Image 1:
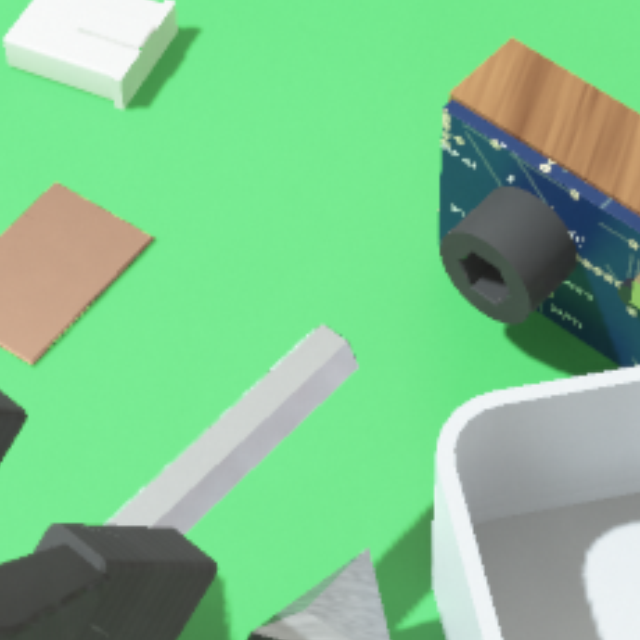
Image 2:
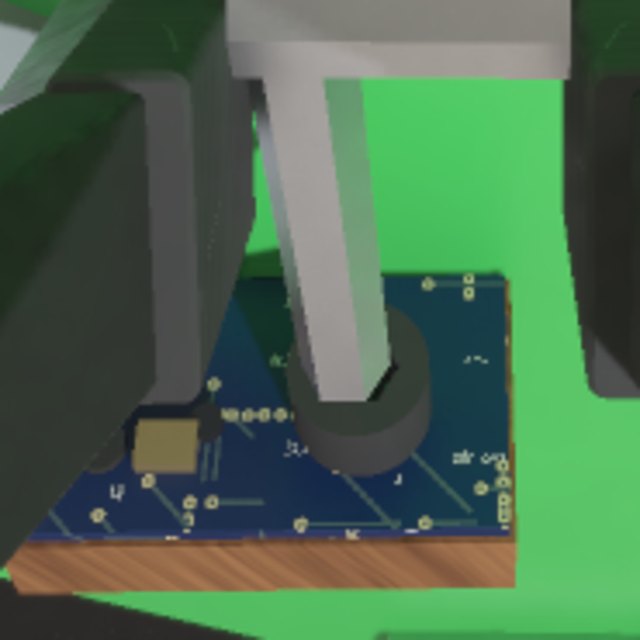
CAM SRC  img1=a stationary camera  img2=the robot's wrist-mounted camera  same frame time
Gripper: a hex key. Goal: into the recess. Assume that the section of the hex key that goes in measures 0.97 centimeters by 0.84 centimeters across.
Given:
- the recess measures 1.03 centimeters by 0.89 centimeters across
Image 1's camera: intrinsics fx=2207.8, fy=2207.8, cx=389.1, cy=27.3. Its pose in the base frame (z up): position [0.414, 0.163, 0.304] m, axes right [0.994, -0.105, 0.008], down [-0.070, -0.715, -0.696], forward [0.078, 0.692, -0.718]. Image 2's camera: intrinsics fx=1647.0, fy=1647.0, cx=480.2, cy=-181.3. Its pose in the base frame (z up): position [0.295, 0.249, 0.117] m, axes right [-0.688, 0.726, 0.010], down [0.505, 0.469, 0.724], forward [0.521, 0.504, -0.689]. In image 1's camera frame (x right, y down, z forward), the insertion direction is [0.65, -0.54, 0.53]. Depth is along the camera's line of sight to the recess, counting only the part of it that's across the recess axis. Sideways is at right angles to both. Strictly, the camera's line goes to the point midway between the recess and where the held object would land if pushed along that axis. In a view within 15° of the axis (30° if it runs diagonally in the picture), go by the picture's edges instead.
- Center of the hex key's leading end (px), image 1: (337, 346)
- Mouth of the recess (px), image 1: (484, 278)
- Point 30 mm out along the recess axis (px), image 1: (362, 396)
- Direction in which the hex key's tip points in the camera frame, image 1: [0.64, -0.54, 0.54]
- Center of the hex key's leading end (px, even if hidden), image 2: (346, 365)
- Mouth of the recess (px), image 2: (357, 366)
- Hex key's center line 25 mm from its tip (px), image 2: (329, 251)
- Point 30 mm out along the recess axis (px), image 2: (343, 251)
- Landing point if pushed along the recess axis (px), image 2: (363, 490)
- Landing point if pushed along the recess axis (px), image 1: (481, 211)
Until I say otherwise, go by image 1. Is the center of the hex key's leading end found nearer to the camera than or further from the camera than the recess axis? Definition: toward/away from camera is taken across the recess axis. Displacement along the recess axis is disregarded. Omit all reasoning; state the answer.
Nearer
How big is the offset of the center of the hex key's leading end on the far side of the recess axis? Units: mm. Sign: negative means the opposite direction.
-14
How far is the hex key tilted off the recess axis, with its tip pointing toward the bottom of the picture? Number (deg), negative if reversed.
-0.1
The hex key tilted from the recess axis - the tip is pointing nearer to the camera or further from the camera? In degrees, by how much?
0.3° further
